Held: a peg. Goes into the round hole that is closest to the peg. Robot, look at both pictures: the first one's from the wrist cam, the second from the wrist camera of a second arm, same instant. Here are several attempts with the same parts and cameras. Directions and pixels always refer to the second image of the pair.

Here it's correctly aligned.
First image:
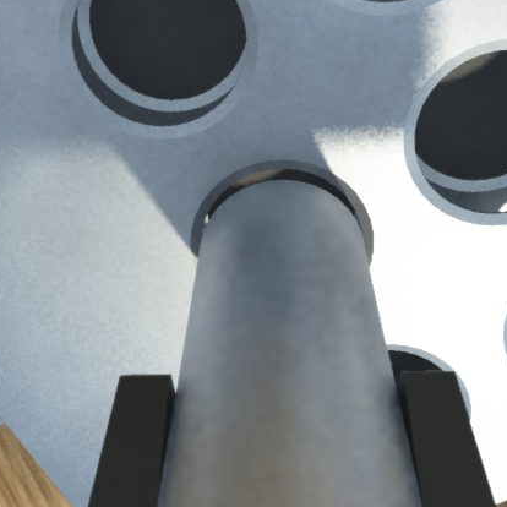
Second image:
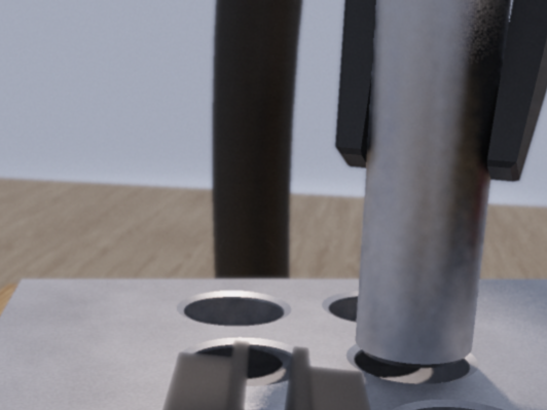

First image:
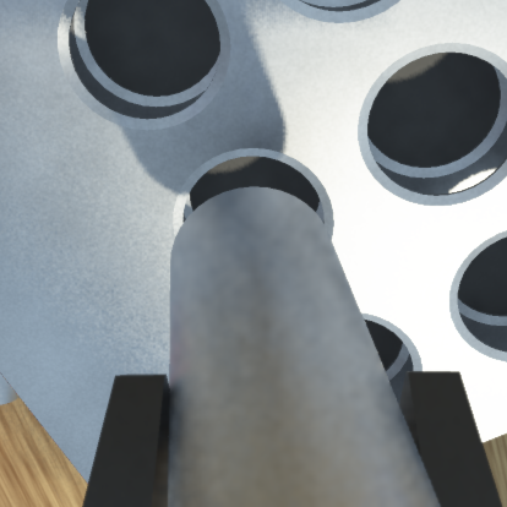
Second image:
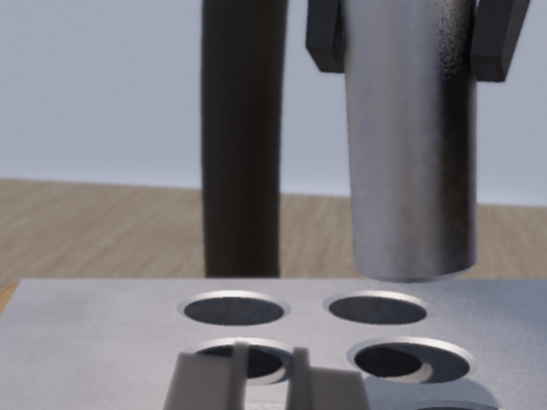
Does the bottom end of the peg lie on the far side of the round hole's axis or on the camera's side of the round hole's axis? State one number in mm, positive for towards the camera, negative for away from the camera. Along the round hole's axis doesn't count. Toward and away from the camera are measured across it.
4.0

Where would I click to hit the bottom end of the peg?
[414, 268]

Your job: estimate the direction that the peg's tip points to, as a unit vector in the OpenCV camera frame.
[0.07, 0.93, 0.36]

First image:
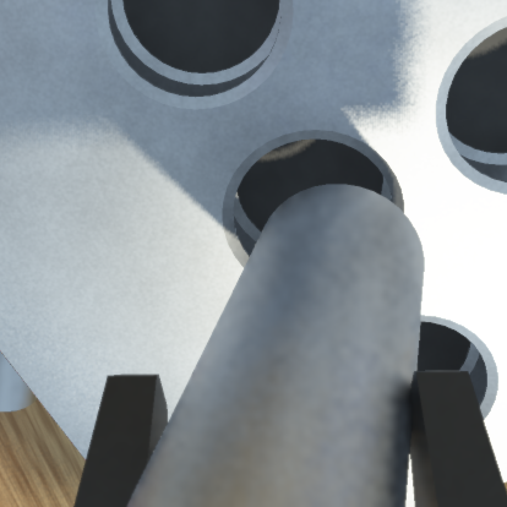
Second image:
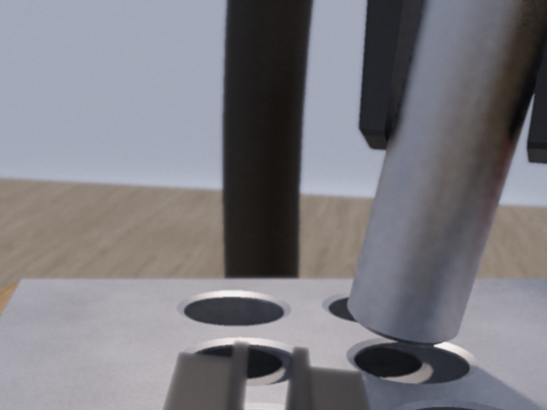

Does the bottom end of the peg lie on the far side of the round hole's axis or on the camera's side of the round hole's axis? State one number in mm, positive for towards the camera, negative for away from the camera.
-5.6

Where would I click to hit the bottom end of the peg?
[401, 322]

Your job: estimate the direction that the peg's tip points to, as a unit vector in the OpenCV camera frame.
[-0.20, 0.88, 0.44]

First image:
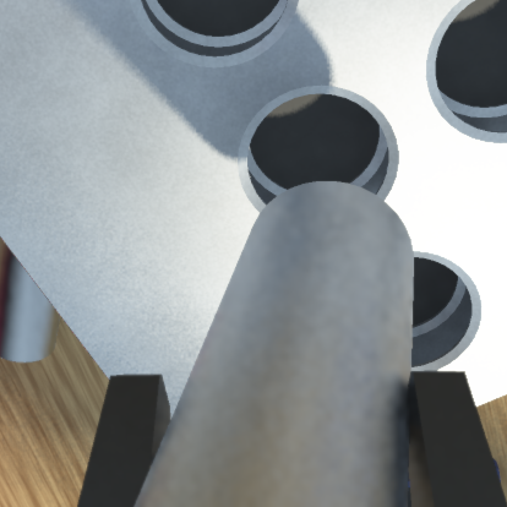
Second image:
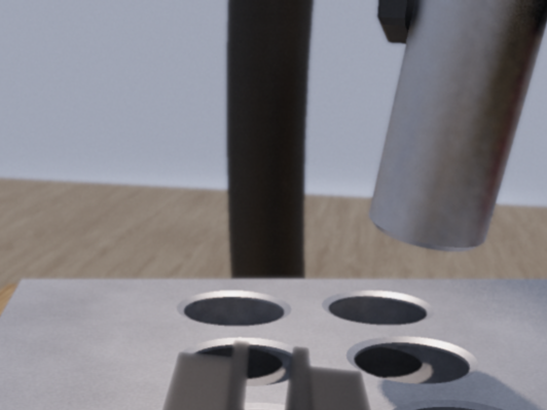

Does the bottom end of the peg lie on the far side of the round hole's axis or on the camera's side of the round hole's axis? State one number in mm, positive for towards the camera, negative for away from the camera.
-4.6

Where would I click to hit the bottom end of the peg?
[425, 232]

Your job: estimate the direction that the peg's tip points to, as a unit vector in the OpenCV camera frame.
[-0.17, 0.88, 0.44]

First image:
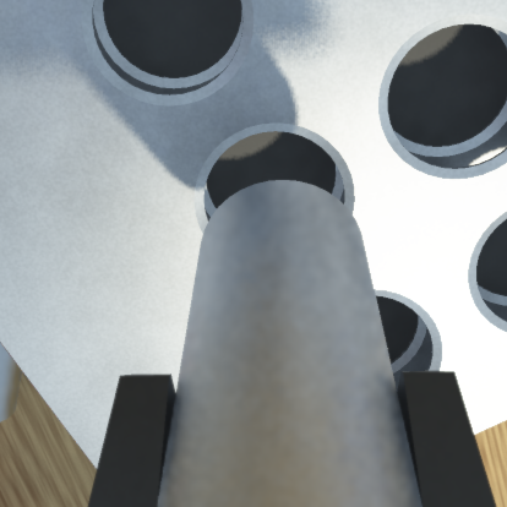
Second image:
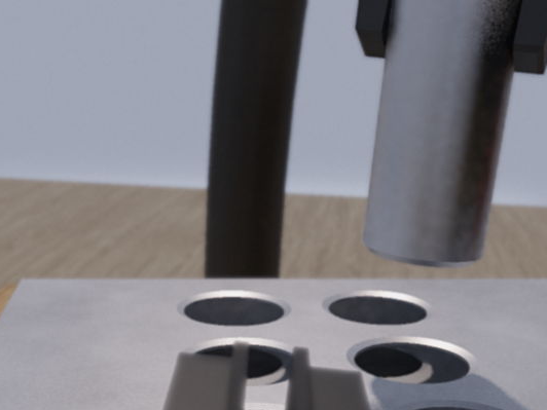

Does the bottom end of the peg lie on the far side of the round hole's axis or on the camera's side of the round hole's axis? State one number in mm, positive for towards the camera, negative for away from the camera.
0.1

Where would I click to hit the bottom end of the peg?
[421, 254]

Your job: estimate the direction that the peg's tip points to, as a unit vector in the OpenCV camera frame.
[-0.10, 0.94, 0.34]
